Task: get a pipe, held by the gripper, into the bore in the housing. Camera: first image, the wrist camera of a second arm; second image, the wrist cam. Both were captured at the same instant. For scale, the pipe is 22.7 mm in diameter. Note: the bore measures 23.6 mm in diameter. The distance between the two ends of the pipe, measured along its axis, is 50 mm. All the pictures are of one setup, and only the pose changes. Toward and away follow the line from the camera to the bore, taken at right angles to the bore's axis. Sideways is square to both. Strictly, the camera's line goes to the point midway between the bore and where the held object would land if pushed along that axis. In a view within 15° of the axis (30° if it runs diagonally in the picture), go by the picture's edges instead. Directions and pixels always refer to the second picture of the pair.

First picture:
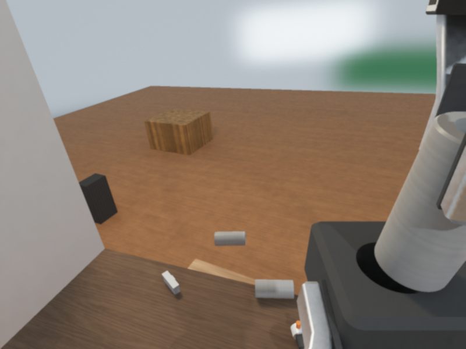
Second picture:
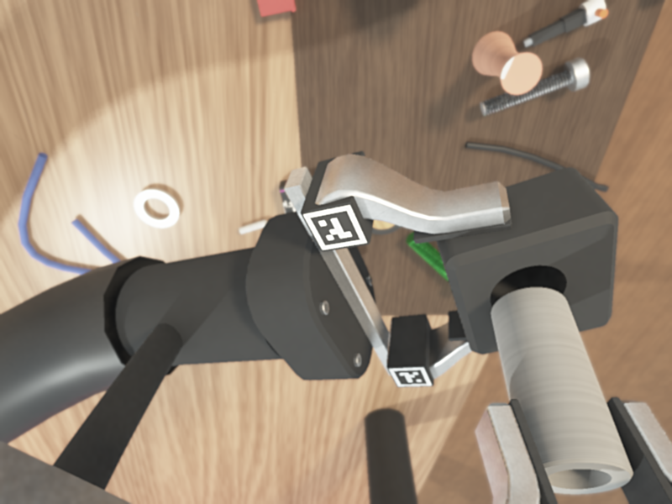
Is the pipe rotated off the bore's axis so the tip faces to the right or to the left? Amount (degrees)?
Right, 8 deg

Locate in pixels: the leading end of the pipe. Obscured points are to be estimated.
(528, 310)

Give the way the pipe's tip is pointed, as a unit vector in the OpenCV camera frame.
[0.09, -0.70, 0.71]

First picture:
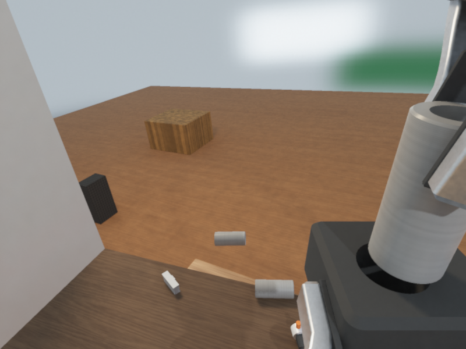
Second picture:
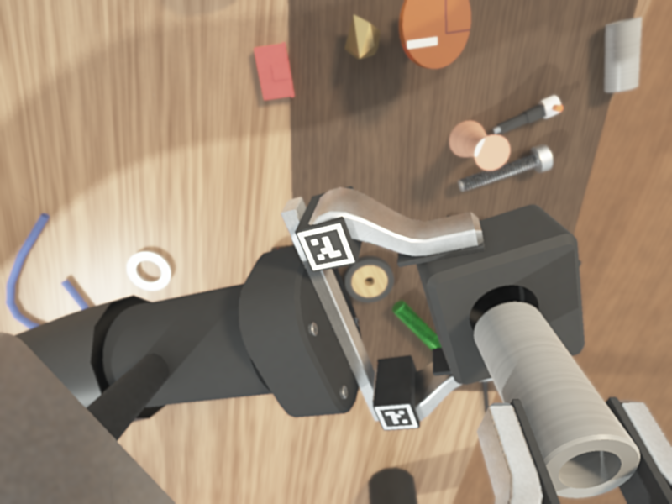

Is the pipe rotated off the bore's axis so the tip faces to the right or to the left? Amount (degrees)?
Right, 1 deg

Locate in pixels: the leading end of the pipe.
(508, 330)

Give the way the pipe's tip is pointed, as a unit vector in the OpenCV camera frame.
[-0.01, -0.48, 0.88]
